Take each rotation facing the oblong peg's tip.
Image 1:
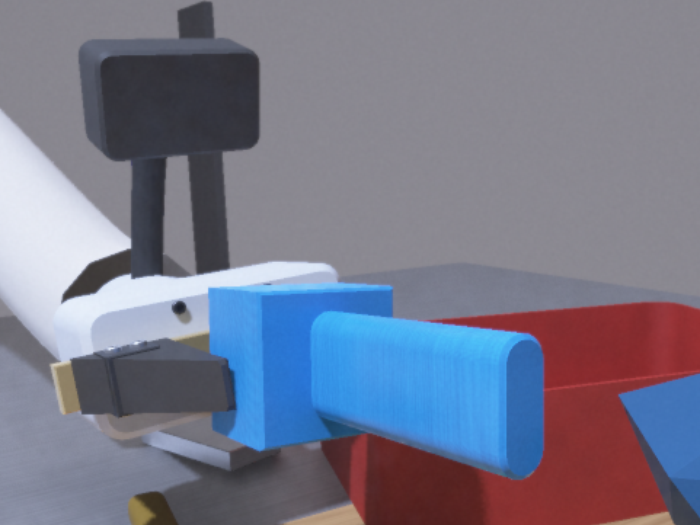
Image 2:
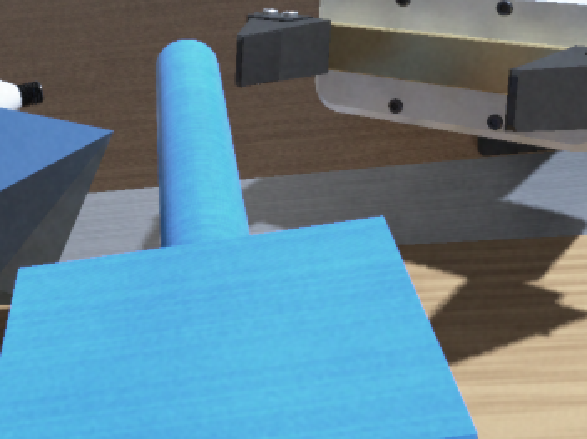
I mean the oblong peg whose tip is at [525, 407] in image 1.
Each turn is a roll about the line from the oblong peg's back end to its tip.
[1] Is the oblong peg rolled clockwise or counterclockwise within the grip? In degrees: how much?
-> Clockwise, 9°
